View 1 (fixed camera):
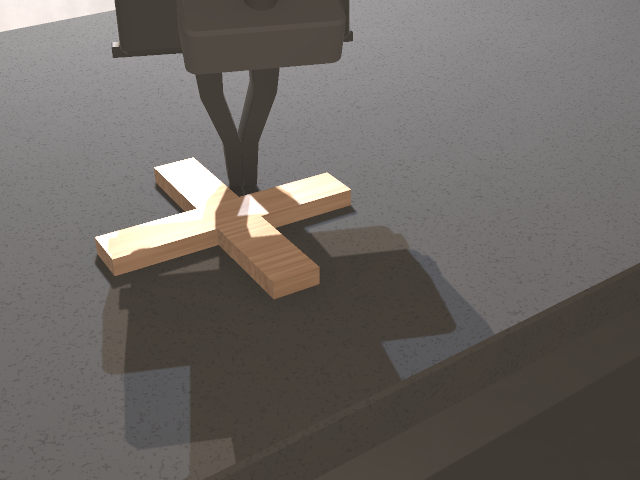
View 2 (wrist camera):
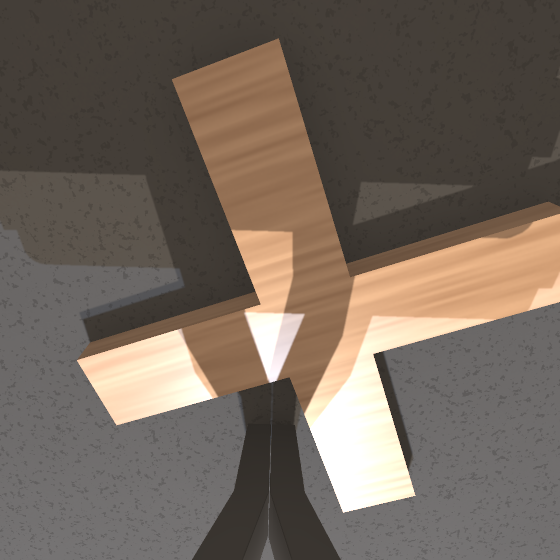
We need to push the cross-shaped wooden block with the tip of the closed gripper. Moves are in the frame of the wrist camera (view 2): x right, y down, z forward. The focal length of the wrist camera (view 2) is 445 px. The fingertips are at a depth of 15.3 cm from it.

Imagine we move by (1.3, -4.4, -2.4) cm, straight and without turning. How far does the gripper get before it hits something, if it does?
About 1.0 cm

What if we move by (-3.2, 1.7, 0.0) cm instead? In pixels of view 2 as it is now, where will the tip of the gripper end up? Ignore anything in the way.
(176, 495)

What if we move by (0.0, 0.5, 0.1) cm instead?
(270, 459)
